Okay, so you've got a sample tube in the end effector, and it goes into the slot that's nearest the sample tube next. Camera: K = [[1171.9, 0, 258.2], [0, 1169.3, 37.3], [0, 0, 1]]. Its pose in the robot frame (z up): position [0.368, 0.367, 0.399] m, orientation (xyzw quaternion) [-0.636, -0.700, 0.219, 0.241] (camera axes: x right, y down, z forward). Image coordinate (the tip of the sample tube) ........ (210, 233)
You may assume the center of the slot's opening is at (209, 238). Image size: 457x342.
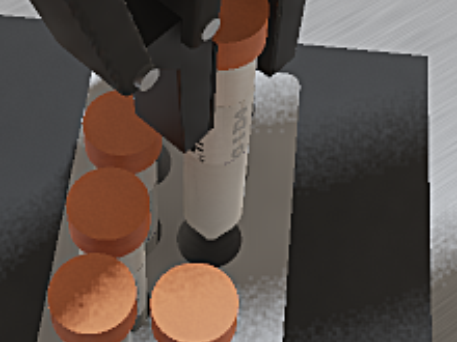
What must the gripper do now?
It's lined up and straight, so push it straight in.
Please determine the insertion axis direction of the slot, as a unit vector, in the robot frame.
[0.00, 0.00, -1.00]
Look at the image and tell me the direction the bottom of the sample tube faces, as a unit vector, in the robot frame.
[0.00, 0.00, -1.00]
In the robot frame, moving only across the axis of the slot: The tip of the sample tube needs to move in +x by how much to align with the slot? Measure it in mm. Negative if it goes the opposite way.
0.0
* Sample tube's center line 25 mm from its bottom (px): (213, 182)
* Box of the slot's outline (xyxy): [176, 210, 241, 268]
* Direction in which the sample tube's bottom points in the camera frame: [-0.06, 0.61, 0.79]
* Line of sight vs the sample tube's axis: 28°
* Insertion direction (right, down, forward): [-0.06, 0.61, 0.79]
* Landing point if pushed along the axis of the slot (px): (210, 239)
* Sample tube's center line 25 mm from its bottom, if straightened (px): (213, 182)
